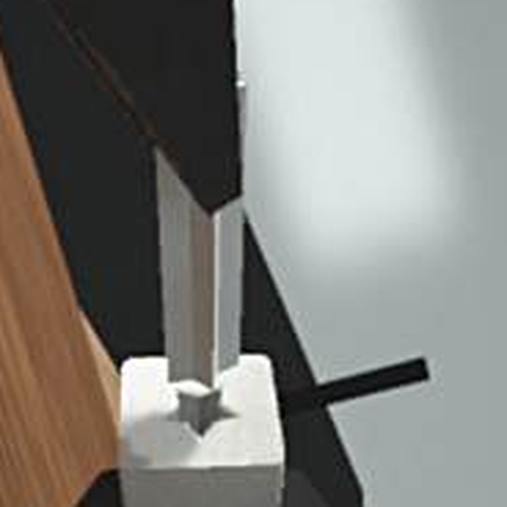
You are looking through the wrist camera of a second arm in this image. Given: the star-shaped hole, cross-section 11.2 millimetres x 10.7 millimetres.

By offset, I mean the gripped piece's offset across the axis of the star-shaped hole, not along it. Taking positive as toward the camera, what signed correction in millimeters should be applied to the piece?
-1.6 mm
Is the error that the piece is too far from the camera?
No
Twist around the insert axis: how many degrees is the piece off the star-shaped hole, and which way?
19°, counterclockwise
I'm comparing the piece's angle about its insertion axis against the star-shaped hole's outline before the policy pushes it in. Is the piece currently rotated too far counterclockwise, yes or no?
Yes.
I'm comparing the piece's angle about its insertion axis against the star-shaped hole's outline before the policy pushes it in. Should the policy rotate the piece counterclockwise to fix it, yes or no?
No.
